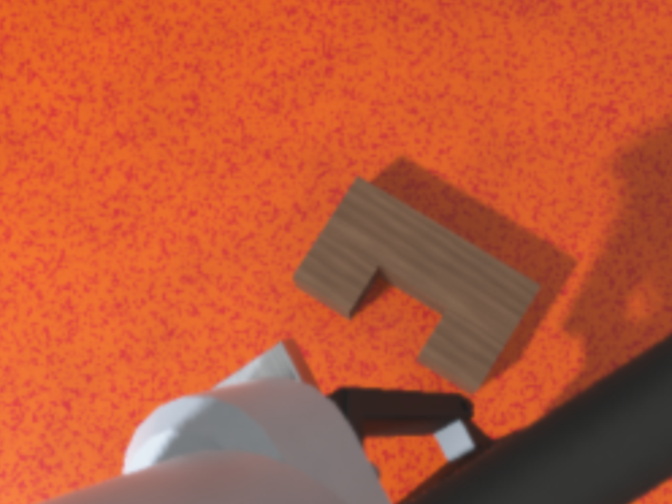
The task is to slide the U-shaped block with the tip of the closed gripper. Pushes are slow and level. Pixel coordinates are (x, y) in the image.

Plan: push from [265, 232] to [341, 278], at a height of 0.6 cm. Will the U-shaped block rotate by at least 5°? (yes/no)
yes
